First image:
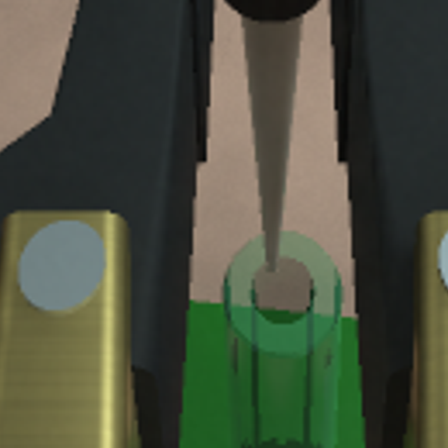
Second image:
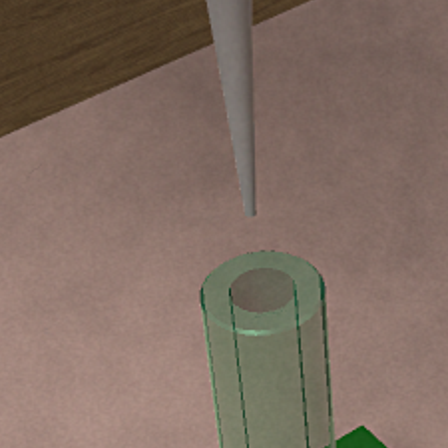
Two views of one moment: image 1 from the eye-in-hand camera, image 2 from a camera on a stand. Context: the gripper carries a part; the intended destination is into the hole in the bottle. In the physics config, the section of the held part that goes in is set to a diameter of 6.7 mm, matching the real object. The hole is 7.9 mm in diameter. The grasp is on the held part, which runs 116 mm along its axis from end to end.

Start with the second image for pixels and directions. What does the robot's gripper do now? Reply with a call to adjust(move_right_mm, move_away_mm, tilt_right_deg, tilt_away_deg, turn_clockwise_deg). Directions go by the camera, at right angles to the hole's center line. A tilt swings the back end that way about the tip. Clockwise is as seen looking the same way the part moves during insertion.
adjust(0.5, -2.8, 0, 0, 0)
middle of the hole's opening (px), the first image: (282, 289)
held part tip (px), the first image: (272, 266)
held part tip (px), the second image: (250, 213)
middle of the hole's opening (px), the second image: (262, 289)
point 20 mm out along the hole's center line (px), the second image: (249, 158)
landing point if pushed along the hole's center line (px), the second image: (256, 274)
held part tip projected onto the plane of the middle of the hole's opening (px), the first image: (272, 312)
